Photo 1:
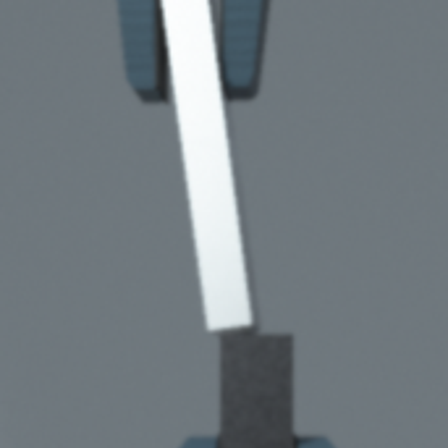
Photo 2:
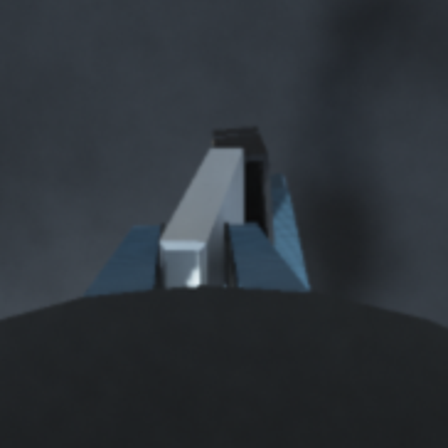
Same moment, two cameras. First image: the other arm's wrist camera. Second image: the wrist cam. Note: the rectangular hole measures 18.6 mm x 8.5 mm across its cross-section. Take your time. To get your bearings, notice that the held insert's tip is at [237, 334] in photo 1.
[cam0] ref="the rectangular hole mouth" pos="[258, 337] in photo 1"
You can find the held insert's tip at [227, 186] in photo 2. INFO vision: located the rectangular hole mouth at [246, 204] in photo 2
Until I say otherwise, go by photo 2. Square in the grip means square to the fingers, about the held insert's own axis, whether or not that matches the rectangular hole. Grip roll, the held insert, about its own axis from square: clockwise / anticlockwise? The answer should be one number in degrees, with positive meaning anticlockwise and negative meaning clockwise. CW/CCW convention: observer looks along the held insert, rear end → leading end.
0.1
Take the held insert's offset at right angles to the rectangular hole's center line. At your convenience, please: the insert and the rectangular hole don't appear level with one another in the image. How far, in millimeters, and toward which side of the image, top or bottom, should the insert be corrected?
Toward the bottom, 4.0 mm
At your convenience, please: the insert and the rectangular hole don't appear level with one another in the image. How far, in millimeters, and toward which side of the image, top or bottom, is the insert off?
Toward the top, 4.0 mm
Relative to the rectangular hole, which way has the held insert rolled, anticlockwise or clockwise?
clockwise
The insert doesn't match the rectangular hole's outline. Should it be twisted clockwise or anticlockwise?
anticlockwise
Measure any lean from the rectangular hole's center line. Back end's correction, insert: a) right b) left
a
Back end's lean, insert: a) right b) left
b
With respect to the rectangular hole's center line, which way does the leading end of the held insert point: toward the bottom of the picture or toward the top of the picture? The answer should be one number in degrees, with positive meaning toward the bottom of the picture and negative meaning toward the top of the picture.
-1.0
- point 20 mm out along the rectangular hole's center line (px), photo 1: [259, 214]
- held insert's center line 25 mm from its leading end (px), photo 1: [216, 186]
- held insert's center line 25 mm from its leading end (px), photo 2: [214, 220]
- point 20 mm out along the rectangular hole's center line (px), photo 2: [252, 230]
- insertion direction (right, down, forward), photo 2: [0.00, -0.24, 0.97]
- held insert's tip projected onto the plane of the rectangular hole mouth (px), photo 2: [227, 186]
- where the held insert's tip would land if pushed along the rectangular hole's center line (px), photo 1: [237, 338]
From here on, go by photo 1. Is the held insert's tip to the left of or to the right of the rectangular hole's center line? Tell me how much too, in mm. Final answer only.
3.5 mm left
